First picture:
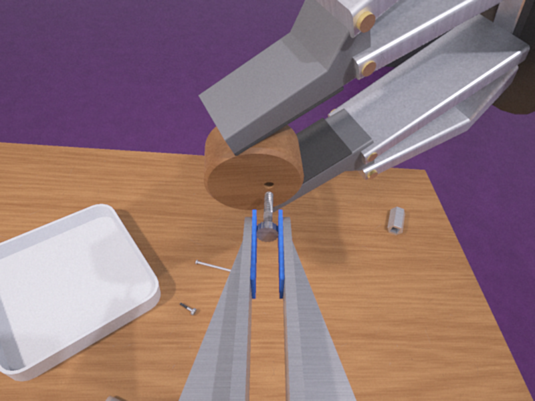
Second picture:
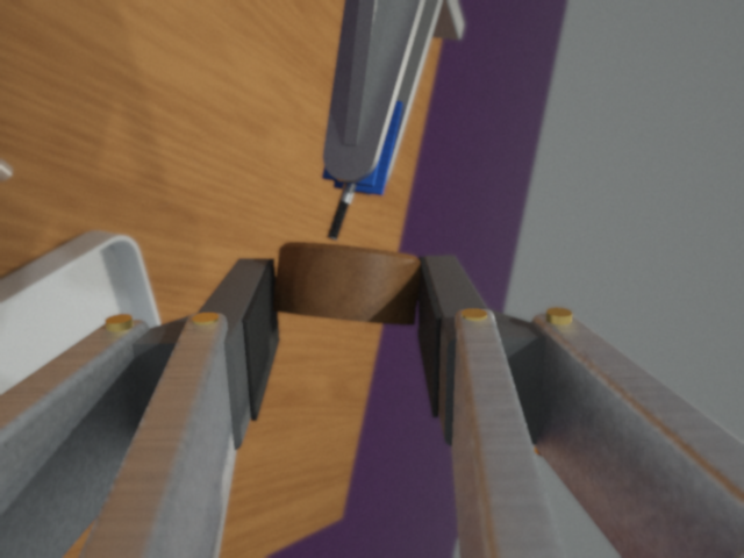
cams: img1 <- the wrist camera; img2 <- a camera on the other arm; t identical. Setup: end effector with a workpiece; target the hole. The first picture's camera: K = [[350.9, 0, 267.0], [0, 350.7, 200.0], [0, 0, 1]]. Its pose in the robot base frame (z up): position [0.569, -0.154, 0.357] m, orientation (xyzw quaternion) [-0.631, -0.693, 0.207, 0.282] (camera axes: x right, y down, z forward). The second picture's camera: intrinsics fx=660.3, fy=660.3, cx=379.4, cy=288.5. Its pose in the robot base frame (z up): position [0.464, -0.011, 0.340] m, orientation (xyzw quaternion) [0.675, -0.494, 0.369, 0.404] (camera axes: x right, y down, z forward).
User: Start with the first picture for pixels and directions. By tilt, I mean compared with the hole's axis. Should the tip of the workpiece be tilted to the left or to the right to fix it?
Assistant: The tip should be tilted to the left.
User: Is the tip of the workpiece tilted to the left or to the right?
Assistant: The tip is tilted to the right.
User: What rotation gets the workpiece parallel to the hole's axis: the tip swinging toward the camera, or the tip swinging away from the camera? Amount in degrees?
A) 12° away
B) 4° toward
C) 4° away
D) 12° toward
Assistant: D
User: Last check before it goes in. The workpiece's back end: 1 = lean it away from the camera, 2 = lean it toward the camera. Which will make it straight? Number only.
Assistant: 1
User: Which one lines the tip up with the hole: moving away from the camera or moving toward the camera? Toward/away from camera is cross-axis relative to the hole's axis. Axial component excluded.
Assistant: Toward
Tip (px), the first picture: [269, 194]
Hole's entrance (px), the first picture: [268, 185]
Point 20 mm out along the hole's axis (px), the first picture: [273, 236]
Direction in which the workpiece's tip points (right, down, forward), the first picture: [0.04, -0.70, 0.72]
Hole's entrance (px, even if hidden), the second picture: [342, 248]
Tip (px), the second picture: [331, 238]
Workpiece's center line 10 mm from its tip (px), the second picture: [345, 199]
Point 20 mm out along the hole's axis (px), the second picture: [351, 163]
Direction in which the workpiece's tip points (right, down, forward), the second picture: [-0.32, 0.95, -0.07]
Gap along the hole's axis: 2.0 mm
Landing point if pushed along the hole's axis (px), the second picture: [330, 247]
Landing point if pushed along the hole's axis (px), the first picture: [268, 190]
